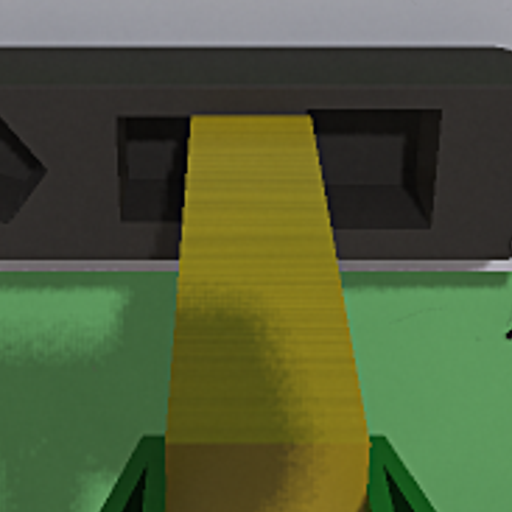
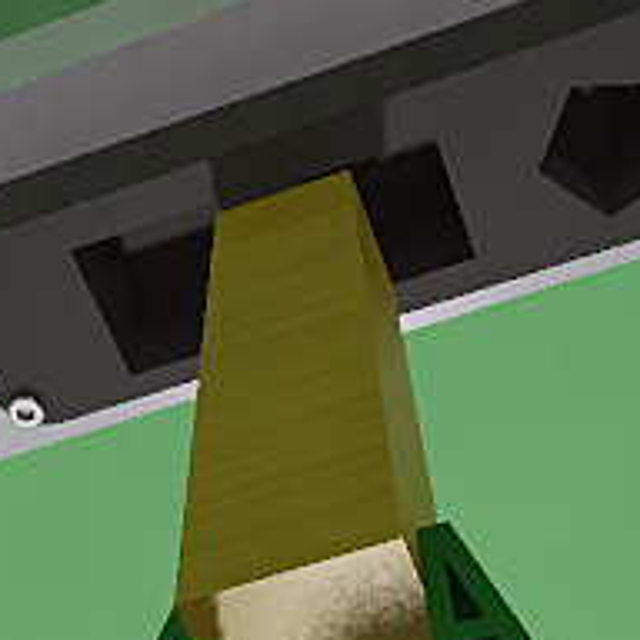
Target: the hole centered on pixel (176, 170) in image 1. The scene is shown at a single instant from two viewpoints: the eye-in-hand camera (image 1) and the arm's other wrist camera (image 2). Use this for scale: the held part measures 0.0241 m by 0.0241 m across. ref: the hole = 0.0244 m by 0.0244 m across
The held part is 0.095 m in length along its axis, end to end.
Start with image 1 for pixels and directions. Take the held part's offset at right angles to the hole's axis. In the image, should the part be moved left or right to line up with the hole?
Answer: Left
